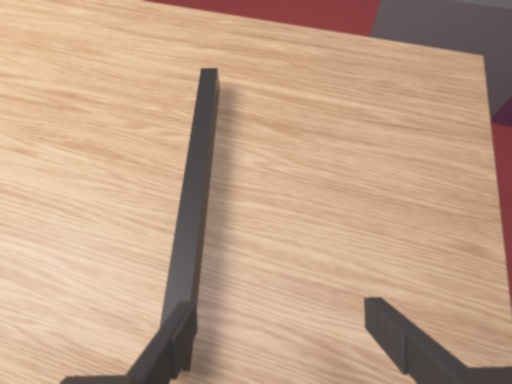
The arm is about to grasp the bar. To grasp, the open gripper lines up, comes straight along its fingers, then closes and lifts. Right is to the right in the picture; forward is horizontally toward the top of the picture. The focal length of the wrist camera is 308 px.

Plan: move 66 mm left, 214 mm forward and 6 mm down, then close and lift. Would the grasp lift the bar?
No
